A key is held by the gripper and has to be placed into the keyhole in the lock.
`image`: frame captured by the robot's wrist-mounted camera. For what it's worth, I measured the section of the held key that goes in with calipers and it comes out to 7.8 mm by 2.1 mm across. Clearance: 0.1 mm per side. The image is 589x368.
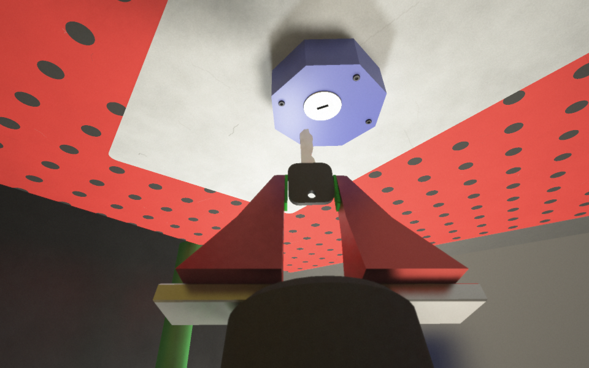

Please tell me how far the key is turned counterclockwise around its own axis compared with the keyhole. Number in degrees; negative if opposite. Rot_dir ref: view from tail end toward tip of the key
-24
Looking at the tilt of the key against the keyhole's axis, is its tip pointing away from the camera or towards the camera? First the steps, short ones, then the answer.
If it were straight, the key would be seen about 48° from end-on
It's seen about 51° from end-on
Its tail end leans 51 - 48 = 3° away from the camera, so its tip points towards the camera
Final answer: Towards
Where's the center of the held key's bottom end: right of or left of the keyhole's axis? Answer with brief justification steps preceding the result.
Tip at (306, 130), keyhole at (322, 107)
Gap along the axis ≈ 30.1 mm
Pushed straight in, it lands at (304, 93)
Its miss has a component of 17.2 px left
Scale that way ≈ 1.58 px/mm
Offset = 17.2 / 1.58 = 10.9 mm
Final answer: Left
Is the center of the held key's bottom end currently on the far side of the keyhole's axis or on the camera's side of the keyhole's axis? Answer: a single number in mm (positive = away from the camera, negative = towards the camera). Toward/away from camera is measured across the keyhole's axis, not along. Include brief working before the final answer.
Tip at (306, 130), keyhole at (322, 107)
Gap along the axis ≈ 30.1 mm
Pushed straight in, it lands at (304, 93)
Its miss has a component of 16.0 px towards the camera
Scale that way ≈ 1.21 px/mm
Offset = 16.0 / 1.21 = 13.2 mm
Final answer: -13.2
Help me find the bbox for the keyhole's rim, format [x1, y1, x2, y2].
[316, 103, 328, 110]
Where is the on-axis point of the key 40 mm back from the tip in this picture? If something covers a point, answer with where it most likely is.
(311, 194)
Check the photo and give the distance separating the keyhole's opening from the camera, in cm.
18.7 cm
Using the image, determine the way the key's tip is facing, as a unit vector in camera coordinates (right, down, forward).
[-0.04, -0.87, 0.48]
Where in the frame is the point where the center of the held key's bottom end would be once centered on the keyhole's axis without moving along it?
(326, 143)
